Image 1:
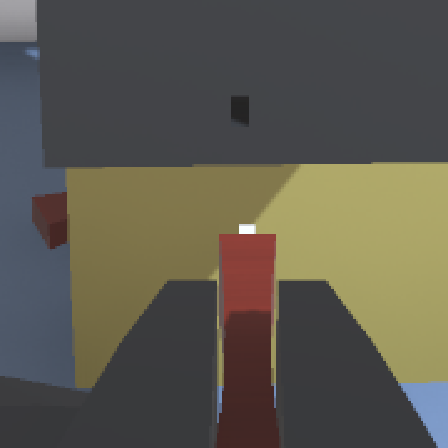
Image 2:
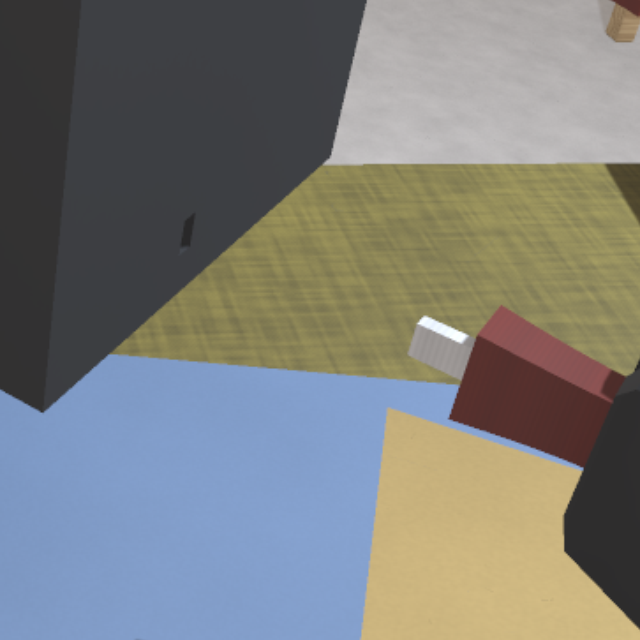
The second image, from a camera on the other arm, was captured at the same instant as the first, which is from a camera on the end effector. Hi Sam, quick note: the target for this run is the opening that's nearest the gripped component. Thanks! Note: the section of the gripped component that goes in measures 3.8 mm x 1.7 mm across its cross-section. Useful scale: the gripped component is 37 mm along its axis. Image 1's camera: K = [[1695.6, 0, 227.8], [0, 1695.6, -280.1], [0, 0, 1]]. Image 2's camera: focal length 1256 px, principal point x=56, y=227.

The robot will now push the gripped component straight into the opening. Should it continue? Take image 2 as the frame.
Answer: Yes. It's lined up and straight, so guide it straight in.
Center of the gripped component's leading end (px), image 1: x=246, y=239
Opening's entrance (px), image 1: x=240, y=111
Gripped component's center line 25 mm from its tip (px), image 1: x=247, y=404
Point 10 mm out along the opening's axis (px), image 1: x=242, y=159
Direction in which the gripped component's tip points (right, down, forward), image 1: [0.01, -0.33, 0.94]
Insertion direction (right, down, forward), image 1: [-0.02, -0.33, 0.94]
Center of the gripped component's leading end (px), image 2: x=415, y=335
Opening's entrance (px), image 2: x=187, y=233
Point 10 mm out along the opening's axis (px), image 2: x=273, y=272
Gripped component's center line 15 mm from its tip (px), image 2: x=573, y=408
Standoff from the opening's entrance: 25 mm
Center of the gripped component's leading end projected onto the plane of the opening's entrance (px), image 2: x=187, y=233
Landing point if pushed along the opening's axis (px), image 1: x=241, y=112
